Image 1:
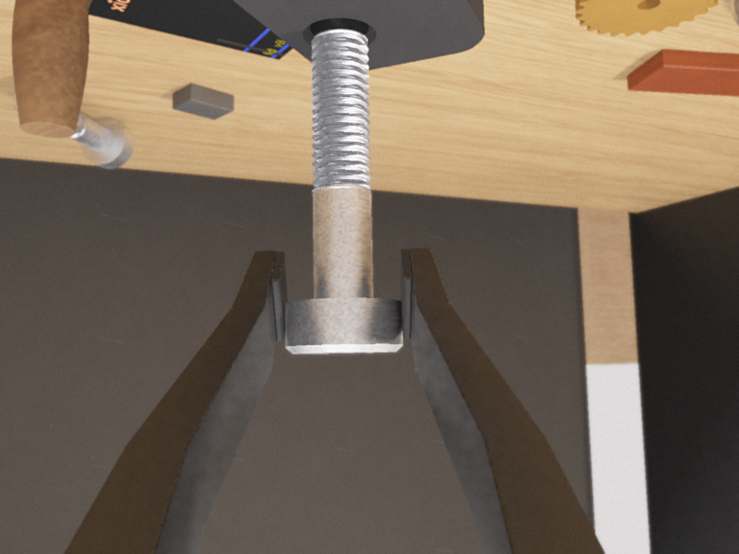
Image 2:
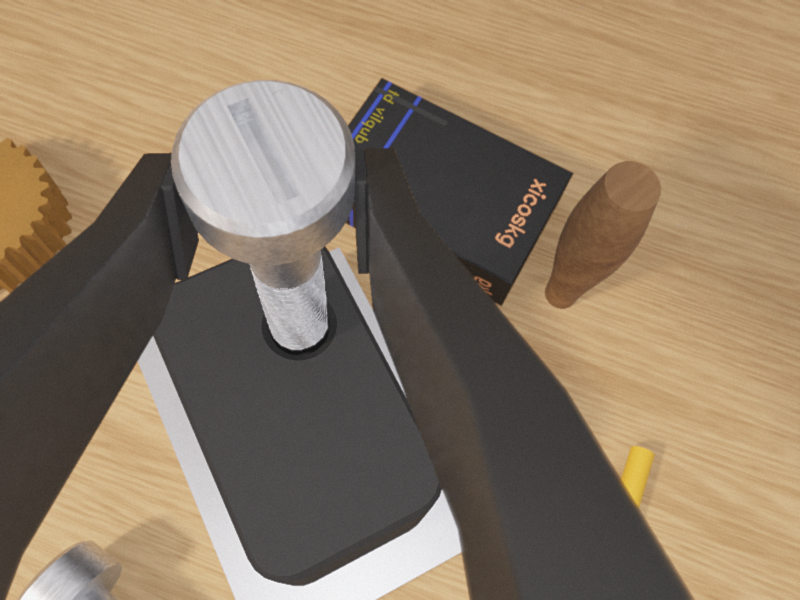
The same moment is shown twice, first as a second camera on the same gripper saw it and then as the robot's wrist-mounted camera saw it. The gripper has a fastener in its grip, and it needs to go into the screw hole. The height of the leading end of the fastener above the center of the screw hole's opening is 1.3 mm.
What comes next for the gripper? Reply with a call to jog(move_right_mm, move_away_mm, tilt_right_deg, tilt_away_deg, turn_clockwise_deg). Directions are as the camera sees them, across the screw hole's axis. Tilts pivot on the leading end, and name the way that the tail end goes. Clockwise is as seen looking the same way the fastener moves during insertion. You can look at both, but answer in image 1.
jog(0.0, -0.1, 0, 0, 0)
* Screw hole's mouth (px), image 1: (339, 35)
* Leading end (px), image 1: (339, 40)
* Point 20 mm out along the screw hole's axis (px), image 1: (340, 105)
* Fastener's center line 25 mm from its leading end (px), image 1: (341, 128)
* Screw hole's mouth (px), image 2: (299, 324)
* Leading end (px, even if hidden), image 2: (298, 322)
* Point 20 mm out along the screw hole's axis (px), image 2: (293, 297)
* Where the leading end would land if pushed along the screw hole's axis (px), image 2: (299, 324)
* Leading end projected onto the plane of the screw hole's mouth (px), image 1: (339, 35)
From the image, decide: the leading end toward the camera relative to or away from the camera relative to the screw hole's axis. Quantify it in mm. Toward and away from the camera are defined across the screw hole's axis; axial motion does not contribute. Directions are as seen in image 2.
0.1 mm away
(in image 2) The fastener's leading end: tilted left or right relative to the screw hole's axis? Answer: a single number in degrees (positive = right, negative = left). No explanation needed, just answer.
0
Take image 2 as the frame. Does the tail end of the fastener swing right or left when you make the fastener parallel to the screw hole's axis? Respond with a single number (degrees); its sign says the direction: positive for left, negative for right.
0
